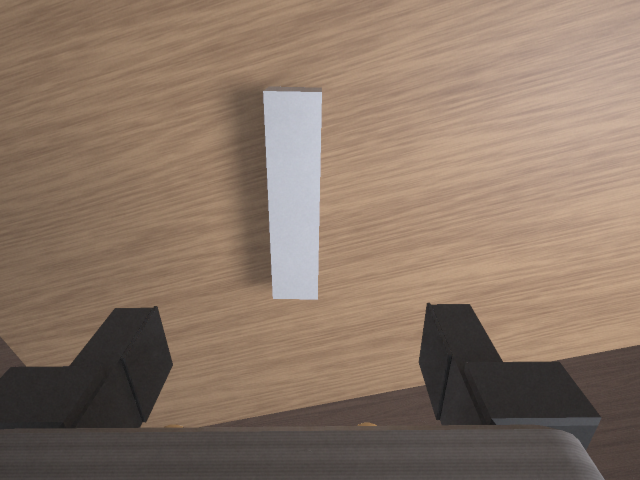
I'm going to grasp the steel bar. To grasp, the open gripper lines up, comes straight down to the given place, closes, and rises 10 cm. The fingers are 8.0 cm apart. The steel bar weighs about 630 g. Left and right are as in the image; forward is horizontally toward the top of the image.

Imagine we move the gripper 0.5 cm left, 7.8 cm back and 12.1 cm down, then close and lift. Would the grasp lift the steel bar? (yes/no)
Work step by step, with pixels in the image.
Open fingertips: (243, 302) and (358, 301)
Their height above the table: 0.6 cm
Way in: clear.
Between the pads: nothing. They close 0.2 cm to the side of it.
Answer: no

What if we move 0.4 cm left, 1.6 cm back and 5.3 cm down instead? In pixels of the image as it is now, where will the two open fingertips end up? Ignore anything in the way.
(206, 283) and (381, 281)

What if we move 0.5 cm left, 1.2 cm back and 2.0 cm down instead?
(179, 325) and (392, 322)

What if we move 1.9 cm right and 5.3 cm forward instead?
(204, 172) and (528, 167)

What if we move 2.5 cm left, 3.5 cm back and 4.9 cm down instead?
(165, 321) and (335, 320)

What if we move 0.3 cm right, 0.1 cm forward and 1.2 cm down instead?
(187, 309) and (422, 306)

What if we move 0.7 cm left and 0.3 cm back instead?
(144, 342) and (398, 339)

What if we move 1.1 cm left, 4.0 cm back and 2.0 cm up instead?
(130, 476) and (384, 474)

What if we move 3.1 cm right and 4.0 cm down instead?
(278, 269) and (475, 266)
